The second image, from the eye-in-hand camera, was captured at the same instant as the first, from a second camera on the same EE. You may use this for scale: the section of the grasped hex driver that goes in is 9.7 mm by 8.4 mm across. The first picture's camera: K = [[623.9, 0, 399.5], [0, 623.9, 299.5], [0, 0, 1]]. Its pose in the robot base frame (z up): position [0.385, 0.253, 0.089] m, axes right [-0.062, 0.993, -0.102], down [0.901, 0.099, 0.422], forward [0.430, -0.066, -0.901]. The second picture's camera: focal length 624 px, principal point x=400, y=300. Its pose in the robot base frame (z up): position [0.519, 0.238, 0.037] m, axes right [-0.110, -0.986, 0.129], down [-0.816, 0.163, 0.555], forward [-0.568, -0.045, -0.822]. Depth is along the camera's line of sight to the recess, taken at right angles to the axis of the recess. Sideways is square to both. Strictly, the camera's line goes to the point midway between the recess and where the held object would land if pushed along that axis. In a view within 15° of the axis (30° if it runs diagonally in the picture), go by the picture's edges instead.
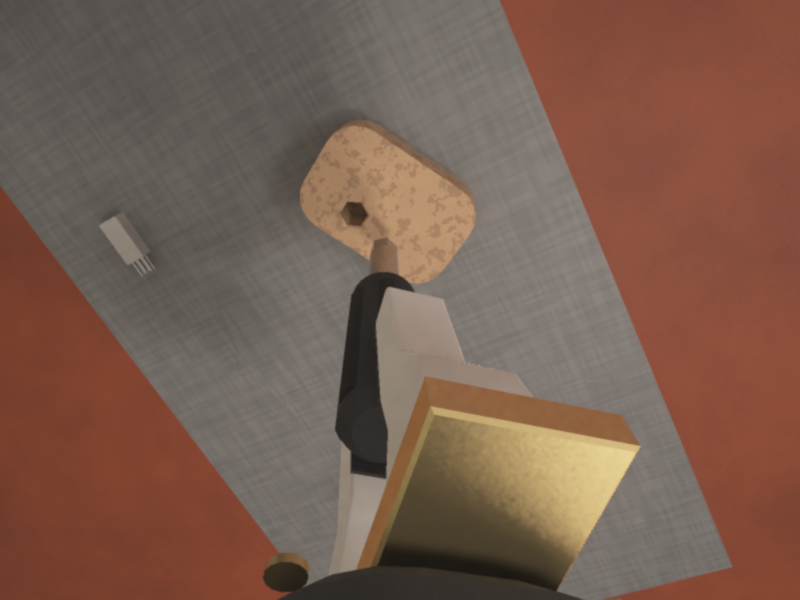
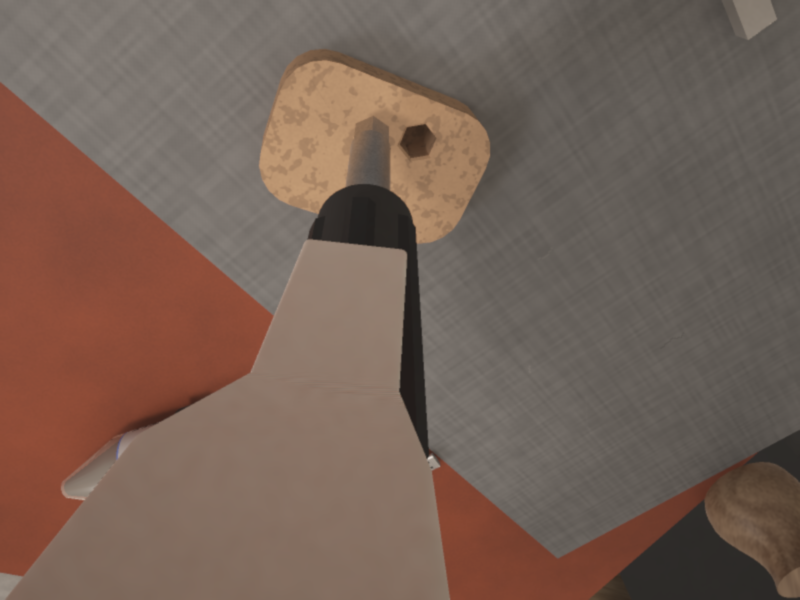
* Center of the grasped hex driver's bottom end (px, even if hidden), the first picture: x=383, y=249
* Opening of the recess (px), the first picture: x=353, y=214
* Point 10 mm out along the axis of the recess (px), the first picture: x=348, y=223
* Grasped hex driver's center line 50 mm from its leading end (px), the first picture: x=384, y=306
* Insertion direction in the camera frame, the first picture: [0.10, -0.42, 0.90]
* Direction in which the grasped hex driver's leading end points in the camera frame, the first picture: [-0.03, -0.40, 0.92]
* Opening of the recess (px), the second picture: x=418, y=142
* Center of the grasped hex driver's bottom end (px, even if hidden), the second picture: x=371, y=133
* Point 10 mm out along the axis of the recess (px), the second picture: x=424, y=155
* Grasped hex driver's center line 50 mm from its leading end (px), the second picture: x=364, y=236
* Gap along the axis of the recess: 10.6 mm
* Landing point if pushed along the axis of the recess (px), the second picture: x=368, y=120
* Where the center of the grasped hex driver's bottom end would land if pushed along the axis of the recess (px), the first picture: x=387, y=239

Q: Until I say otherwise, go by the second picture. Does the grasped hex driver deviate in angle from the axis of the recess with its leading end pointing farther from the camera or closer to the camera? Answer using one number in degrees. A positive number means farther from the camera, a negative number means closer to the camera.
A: 0

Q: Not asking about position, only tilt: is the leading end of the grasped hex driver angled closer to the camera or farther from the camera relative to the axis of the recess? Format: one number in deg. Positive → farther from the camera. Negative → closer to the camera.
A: 0

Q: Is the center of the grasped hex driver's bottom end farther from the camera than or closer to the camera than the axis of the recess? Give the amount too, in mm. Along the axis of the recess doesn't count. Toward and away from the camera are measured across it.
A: Closer, 10.8 mm

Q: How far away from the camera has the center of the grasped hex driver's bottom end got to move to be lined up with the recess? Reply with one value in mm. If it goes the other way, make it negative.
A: 10.8

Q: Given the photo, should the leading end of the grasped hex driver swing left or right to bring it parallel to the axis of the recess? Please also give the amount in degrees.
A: Left, 7°

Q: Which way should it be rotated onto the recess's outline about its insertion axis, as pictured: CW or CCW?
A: CW

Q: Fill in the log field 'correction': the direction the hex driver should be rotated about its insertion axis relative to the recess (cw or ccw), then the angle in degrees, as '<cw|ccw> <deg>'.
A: cw 17

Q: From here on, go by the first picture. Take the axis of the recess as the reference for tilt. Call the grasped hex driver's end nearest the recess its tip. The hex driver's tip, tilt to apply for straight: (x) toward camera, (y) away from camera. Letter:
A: x
